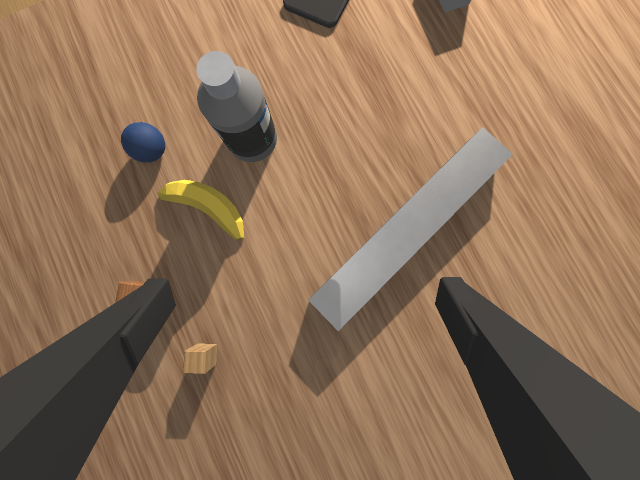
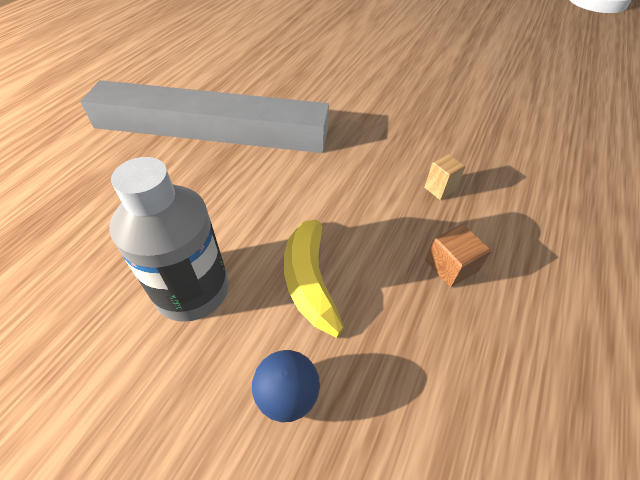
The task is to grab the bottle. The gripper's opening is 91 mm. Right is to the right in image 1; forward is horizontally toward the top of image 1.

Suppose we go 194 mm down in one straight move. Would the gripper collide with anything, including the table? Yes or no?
Yes
